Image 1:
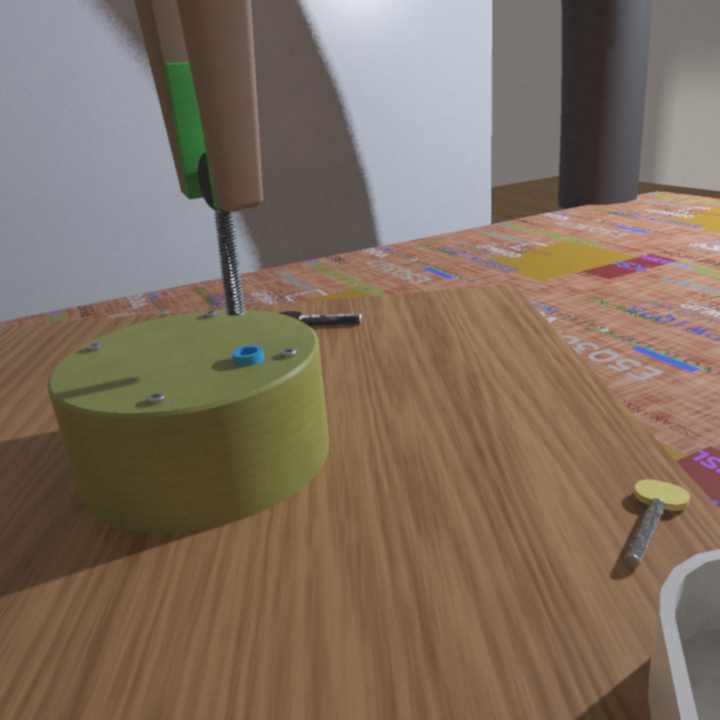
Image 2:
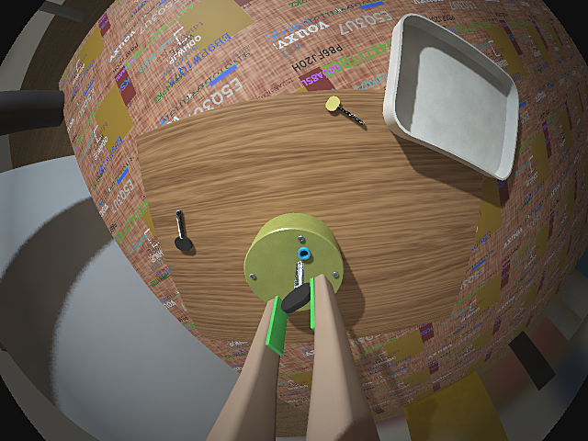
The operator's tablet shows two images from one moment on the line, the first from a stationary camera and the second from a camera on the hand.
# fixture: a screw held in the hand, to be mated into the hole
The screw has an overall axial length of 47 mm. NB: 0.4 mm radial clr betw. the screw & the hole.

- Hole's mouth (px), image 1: x=247, y=351
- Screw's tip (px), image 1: x=235, y=313
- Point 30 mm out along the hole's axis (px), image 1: x=232, y=256
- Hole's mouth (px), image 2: x=304, y=254
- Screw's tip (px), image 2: x=300, y=264
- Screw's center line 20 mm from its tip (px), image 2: x=299, y=279
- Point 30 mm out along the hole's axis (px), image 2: x=303, y=276
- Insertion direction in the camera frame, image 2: [0.06, -0.33, 0.94]
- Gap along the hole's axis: 11.5 mm
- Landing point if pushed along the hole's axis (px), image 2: x=300, y=257
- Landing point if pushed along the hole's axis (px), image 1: x=240, y=348
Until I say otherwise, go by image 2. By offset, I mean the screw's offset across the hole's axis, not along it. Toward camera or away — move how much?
2.6 mm toward the camera.
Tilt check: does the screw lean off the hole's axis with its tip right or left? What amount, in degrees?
0°
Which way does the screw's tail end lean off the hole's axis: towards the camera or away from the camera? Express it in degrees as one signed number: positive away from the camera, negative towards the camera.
-2
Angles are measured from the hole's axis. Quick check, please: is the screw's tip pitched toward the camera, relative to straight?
No
